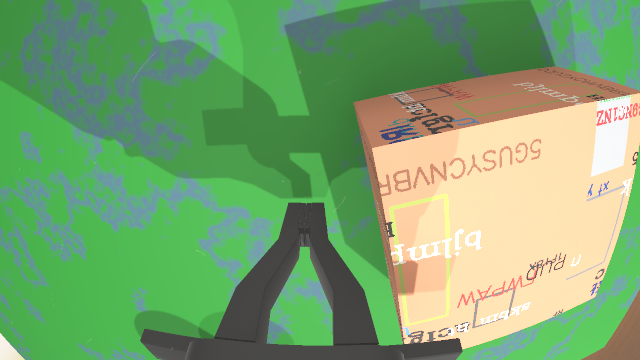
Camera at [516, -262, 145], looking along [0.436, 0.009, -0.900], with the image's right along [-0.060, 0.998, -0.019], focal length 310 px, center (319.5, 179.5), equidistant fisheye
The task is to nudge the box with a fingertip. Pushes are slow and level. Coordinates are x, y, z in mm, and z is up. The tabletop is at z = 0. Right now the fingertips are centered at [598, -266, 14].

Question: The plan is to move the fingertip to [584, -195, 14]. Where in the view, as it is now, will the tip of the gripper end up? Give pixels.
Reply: [449, 197]

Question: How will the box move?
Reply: It slides along with almost no turn.

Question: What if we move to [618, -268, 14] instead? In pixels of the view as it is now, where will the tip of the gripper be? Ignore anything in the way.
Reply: [302, 244]
